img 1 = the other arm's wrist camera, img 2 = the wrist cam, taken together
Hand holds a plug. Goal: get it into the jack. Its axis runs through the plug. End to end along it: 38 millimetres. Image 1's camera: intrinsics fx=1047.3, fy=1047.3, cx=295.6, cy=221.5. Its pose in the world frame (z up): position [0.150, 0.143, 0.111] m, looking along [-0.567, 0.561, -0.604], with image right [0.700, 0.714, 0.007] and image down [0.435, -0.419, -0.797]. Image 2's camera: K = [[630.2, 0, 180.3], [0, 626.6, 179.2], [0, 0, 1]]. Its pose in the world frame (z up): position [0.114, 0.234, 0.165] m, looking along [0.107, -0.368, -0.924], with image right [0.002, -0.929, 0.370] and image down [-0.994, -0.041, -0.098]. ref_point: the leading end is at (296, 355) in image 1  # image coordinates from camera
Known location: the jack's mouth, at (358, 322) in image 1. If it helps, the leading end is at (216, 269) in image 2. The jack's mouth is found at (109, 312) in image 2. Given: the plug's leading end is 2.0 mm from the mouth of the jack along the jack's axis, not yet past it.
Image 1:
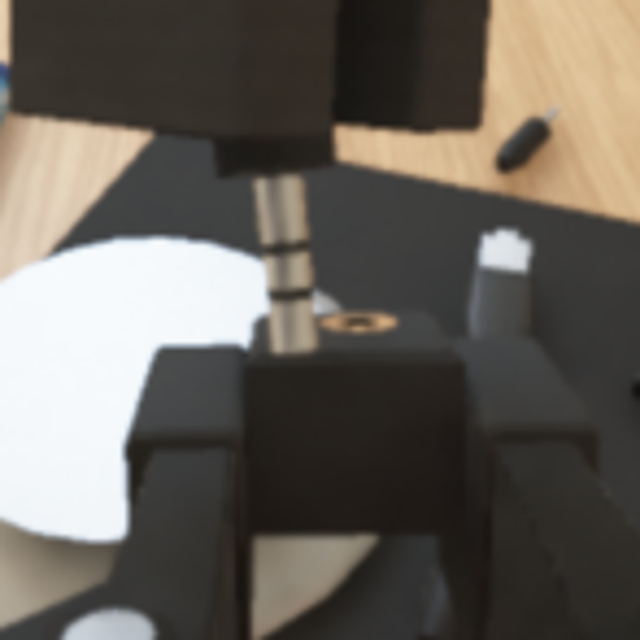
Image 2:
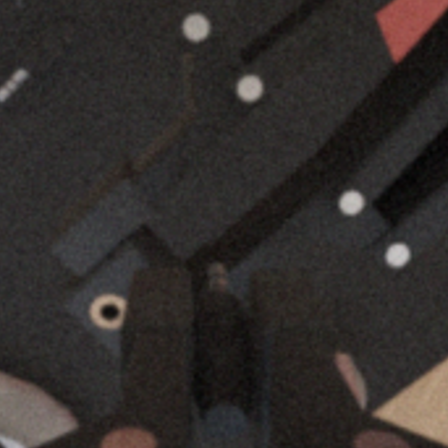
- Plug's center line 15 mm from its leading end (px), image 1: (275, 158)
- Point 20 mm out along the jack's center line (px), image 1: (356, 115)
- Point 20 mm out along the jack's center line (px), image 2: (95, 370)
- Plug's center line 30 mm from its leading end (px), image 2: (222, 379)
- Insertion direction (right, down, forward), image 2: [0.01, -0.29, 0.96]
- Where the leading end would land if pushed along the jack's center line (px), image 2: (216, 265)
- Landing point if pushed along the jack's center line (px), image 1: (296, 381)

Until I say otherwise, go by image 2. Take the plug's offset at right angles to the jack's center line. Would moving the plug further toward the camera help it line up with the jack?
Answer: No

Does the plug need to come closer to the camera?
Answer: No.

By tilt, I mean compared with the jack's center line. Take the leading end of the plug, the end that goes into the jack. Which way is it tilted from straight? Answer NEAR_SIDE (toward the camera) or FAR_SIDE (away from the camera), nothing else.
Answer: NEAR_SIDE

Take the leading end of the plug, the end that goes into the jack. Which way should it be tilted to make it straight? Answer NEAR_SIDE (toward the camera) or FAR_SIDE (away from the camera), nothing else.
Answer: FAR_SIDE
